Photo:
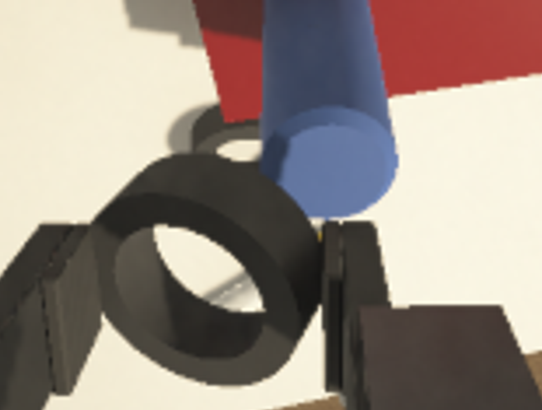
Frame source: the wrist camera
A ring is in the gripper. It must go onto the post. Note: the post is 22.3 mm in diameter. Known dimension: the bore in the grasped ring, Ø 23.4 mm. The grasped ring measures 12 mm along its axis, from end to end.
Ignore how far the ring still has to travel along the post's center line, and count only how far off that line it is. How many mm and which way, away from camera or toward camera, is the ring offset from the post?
5 mm away from the camera.
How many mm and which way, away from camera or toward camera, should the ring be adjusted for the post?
5 mm toward the camera.
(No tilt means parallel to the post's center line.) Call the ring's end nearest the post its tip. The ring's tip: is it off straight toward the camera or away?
Away, by 3°.
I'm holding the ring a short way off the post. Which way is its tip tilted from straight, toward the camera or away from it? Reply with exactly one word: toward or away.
away
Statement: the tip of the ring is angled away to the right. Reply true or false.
true
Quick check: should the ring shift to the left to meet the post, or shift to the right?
It should shift to the right.
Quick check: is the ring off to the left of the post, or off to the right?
It's off to the left.
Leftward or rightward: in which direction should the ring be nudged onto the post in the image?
Rightward
